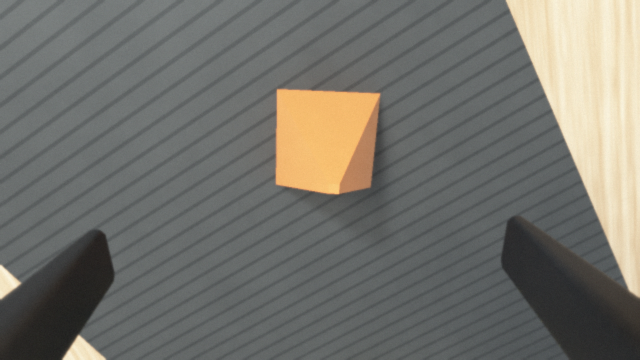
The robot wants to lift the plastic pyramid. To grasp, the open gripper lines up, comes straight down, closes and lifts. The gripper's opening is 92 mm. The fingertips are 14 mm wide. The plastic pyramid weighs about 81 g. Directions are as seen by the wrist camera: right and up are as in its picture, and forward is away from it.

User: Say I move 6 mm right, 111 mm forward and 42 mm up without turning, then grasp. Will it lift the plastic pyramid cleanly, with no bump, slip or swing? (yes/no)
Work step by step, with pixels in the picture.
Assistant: Open fingertips: (231, 127) and (422, 122)
Their height above the table: 48 mm
Way in: clear.
Between the pads: nothing. They close 5 mm to the side of it.
Answer: no

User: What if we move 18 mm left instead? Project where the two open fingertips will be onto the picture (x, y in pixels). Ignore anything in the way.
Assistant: (31, 252) and (427, 239)

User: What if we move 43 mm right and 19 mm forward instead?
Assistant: (299, 243) and (630, 232)
